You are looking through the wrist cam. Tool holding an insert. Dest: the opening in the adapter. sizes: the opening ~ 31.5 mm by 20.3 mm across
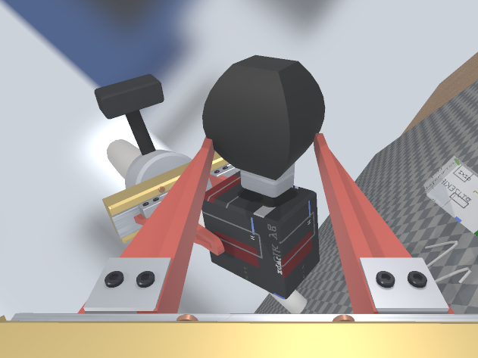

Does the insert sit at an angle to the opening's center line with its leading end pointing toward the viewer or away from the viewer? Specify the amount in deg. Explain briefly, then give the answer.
If it were straight, the insert would be seen about 61° from end-on
It's seen about 56° from end-on
Its rear end leans 61 - 56 = 5° toward the viewer, so its leading end points away from the viewer
Answer: away, 5°
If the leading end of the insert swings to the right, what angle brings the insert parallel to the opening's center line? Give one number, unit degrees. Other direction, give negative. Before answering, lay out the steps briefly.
Leading end at (264, 185)
50 mm back along its center line: (265, 97)
If it were straight, that would be at (255, 95)
The difference has a component of 10.0 px to the right
At about 2.07 px/mm, that's 10.0 / 2.07 = 4.8 mm
Its rear end leans asin(4.8 / 50) = 6° that way, so its leading end points to the left
Answer: 6
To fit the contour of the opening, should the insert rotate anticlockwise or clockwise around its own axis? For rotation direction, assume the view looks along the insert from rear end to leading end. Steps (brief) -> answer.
Across its leading end, its midline runs from (244, 178) to (286, 192)
Matched to the opening, that would run from (246, 177) to (284, 193)
So it's rolled about 8° anticlockwise
Answer: clockwise
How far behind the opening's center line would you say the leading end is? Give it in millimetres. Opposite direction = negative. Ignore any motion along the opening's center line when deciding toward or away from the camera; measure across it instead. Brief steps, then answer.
Leading end at (264, 185), opening at (266, 192)
Gap along the axis ≈ 2.7 mm
Pushed straight in, it lands at (265, 189)
Its miss has a component of 3.0 px away from the viewer
Scale that way ≈ 0.93 px/mm
Offset = 3.0 / 0.93 = 3.2 mm
Answer: 3.2
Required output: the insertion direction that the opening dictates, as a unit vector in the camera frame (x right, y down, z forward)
[0.10, 0.92, 0.37]
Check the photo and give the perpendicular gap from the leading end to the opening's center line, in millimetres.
3.3 mm
